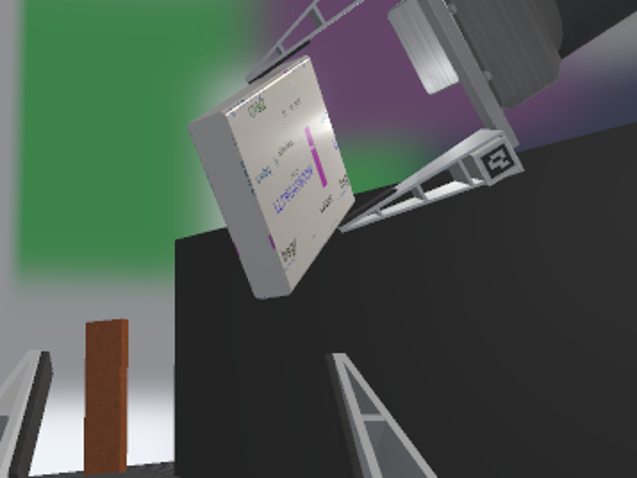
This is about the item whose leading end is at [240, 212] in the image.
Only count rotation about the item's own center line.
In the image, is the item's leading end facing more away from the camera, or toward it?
toward
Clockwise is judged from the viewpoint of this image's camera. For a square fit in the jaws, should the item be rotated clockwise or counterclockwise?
counterclockwise
